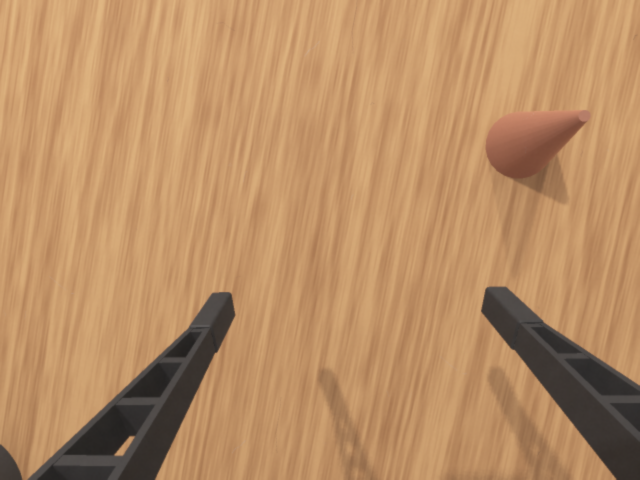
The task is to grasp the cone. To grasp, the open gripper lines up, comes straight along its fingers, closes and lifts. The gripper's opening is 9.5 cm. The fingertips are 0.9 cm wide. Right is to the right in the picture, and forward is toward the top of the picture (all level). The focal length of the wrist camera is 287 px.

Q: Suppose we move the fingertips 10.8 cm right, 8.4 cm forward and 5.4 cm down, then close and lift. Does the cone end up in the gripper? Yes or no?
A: Yes

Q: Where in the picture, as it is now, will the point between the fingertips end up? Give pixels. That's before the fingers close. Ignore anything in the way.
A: (548, 126)

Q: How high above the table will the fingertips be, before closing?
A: 2.6 cm
